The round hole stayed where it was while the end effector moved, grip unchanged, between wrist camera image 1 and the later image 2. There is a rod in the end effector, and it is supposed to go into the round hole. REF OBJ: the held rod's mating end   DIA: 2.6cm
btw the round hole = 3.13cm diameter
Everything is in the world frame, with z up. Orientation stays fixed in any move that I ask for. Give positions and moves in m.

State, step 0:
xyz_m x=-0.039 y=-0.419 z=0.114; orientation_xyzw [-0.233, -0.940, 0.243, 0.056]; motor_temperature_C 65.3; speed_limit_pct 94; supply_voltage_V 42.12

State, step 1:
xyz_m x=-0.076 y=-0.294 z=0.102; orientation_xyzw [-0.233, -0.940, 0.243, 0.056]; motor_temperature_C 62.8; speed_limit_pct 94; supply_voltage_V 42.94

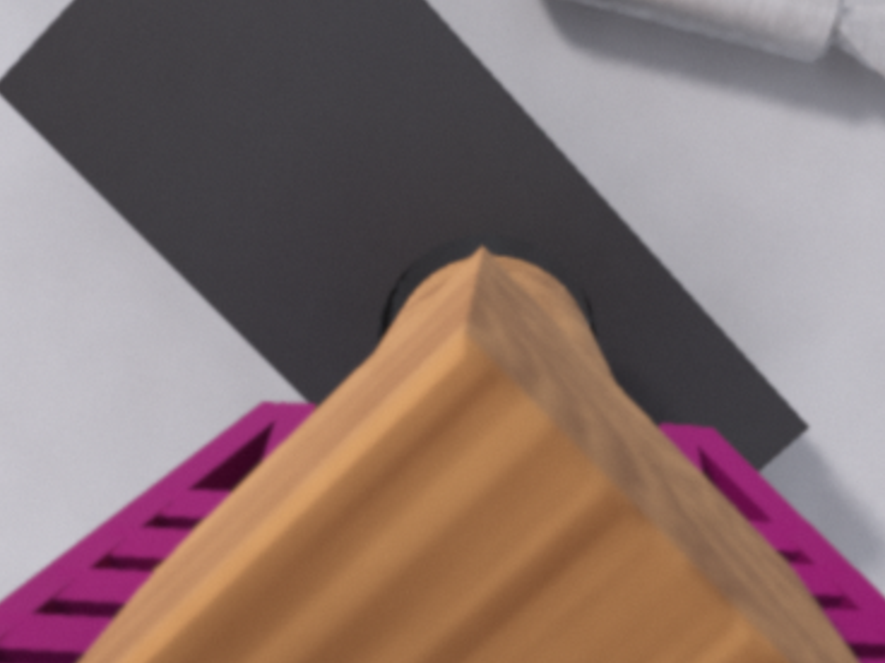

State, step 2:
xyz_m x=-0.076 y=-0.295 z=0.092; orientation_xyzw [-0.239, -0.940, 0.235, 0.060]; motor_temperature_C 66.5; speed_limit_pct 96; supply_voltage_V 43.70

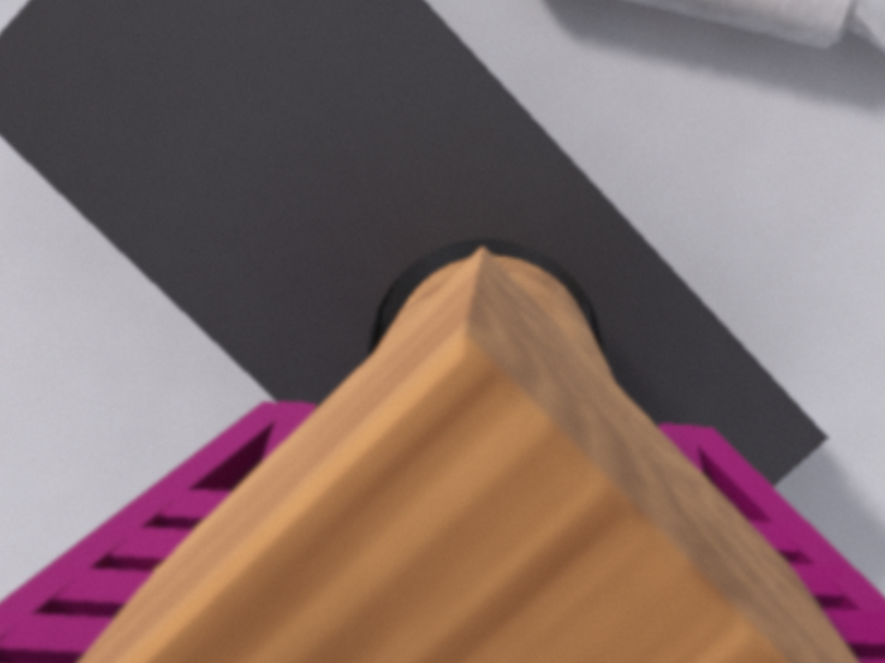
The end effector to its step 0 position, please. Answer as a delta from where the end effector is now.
x=0.037 y=-0.124 z=0.022
